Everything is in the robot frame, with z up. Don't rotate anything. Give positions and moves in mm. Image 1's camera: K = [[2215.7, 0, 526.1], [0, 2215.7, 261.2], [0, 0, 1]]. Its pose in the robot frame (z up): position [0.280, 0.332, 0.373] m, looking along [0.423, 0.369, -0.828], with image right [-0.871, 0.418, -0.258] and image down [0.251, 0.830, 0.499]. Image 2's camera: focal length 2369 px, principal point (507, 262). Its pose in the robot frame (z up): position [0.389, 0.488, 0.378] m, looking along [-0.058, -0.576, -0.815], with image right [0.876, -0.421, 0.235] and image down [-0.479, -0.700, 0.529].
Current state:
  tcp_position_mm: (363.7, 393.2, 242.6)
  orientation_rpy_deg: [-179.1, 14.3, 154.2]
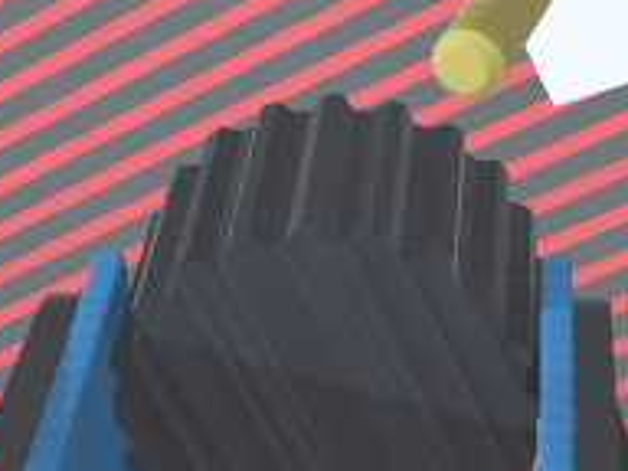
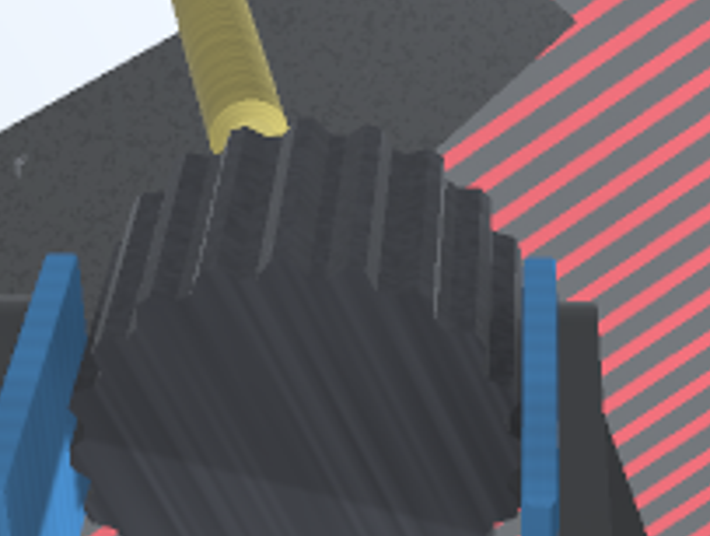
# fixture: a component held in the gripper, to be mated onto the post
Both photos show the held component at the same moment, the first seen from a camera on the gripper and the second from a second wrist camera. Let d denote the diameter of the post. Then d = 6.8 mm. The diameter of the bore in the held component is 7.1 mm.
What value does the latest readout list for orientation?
[-179.1, 14.3, 154.2]
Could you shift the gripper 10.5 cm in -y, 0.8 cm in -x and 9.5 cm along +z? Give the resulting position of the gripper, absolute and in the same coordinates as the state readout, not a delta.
(355.7, 288.2, 337.6)
